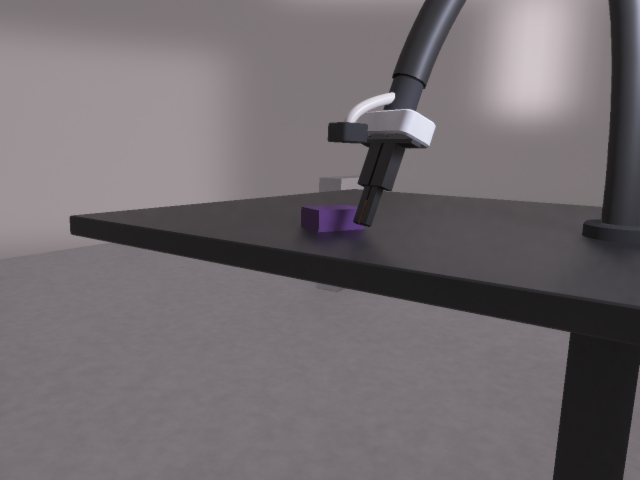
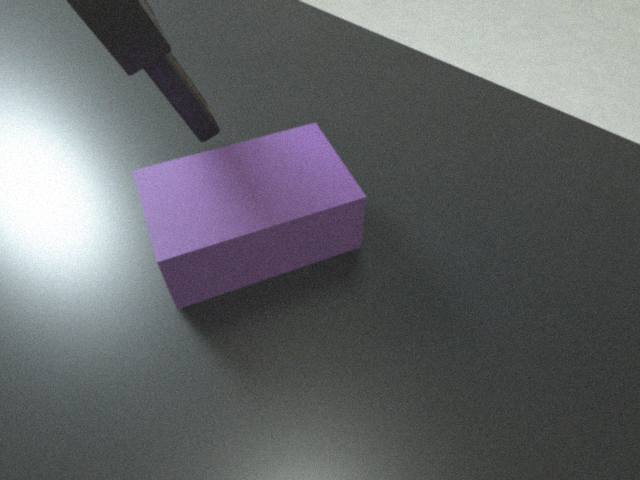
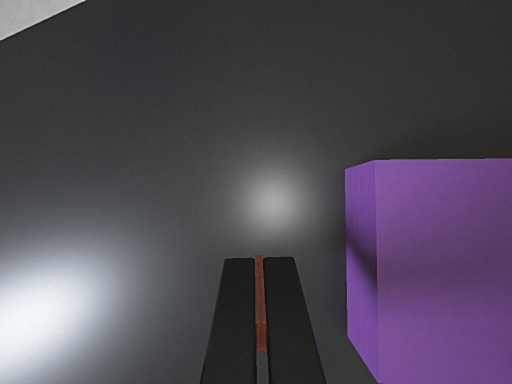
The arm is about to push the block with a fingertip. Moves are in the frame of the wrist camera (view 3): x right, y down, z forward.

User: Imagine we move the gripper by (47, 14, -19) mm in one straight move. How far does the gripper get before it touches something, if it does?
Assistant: About 29 mm

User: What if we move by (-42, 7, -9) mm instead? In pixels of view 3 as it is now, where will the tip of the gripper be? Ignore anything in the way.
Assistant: (146, 292)
